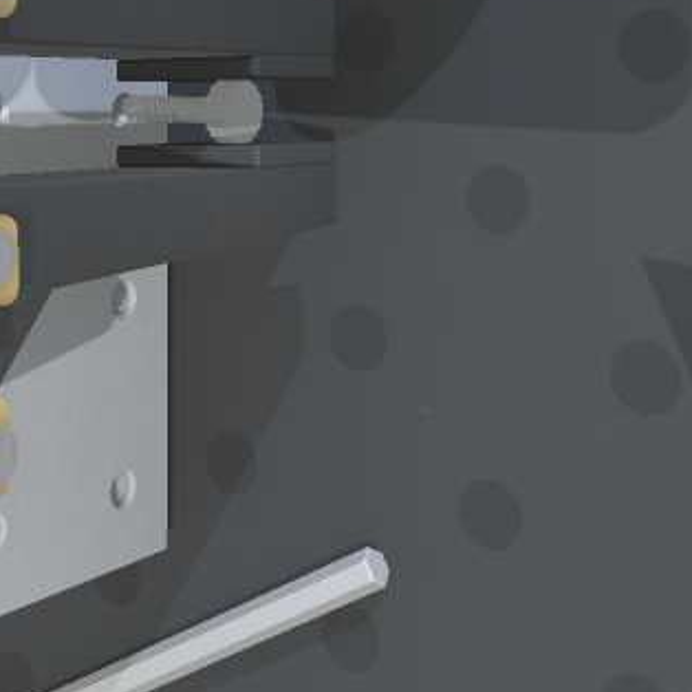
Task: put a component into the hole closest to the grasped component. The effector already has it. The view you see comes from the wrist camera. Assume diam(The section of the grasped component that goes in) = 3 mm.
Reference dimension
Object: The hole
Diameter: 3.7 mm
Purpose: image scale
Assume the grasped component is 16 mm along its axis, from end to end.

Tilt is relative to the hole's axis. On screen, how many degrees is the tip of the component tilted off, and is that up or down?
2°, up
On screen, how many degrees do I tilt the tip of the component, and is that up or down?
2°, down
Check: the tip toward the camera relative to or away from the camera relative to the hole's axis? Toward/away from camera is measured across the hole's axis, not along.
Toward
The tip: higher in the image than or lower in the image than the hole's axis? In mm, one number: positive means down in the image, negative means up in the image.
-0.5
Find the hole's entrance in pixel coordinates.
[124, 112]
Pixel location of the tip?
[130, 107]
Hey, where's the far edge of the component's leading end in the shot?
[138, 107]
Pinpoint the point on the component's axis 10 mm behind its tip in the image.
[197, 110]
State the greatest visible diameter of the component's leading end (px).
26
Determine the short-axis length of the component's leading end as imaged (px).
17
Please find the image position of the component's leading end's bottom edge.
[130, 120]
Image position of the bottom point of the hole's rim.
[124, 127]
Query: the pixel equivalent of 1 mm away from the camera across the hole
5.4
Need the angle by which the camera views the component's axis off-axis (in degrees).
49
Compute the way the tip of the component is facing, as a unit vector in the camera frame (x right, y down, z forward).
[-0.81, 0.00, 0.58]
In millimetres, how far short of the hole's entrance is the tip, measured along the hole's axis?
1.4 mm
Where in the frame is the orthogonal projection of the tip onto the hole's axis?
[133, 112]
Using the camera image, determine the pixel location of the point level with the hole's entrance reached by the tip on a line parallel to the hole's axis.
[121, 107]
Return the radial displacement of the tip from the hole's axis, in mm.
0.8
